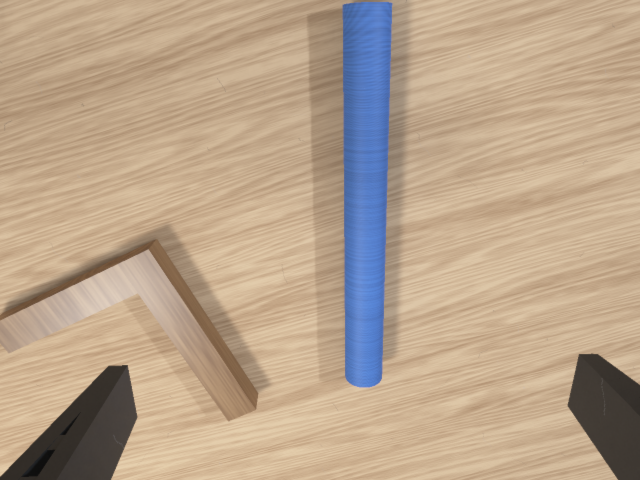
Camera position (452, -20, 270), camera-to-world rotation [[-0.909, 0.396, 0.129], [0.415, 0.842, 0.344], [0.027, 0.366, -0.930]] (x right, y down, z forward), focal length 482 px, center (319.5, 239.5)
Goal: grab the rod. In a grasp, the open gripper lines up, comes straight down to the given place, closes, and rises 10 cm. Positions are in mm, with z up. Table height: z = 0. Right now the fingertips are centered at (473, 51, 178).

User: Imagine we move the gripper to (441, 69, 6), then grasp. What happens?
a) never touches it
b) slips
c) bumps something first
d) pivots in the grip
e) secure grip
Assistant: e

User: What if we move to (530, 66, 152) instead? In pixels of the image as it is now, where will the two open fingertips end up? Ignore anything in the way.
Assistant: (29, 439) and (363, 430)

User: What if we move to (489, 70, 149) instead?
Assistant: (155, 395) and (491, 386)

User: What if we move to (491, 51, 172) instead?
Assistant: (78, 402) and (493, 391)

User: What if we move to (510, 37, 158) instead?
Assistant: (12, 355) and (393, 346)

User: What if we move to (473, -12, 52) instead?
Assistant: (150, 91) and (389, 88)

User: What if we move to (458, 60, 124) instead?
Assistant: (240, 290) and (541, 284)
